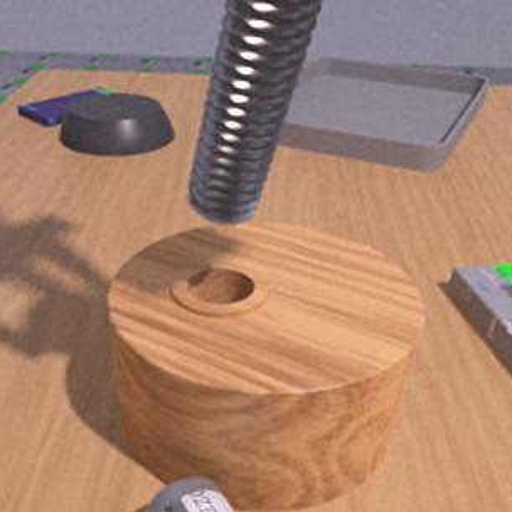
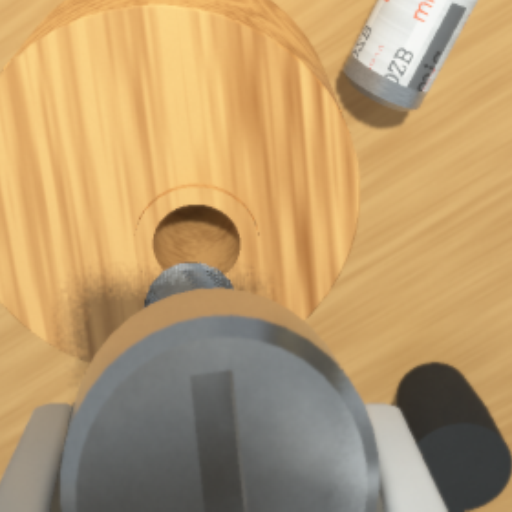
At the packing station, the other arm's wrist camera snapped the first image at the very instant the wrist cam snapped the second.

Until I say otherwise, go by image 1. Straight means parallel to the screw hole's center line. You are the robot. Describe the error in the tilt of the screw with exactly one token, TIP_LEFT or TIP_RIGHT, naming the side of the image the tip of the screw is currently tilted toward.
TIP_LEFT
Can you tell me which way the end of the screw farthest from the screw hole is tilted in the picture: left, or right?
Right
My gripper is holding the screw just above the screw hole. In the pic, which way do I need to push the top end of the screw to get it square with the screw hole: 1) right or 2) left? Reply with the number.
2
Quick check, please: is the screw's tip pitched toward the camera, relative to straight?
No
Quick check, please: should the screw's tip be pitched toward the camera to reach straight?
Yes
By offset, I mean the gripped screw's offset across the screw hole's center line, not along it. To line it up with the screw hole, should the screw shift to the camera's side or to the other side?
the camera's side
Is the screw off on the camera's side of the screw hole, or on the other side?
the other side
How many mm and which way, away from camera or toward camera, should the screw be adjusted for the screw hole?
1.0 mm toward the camera.
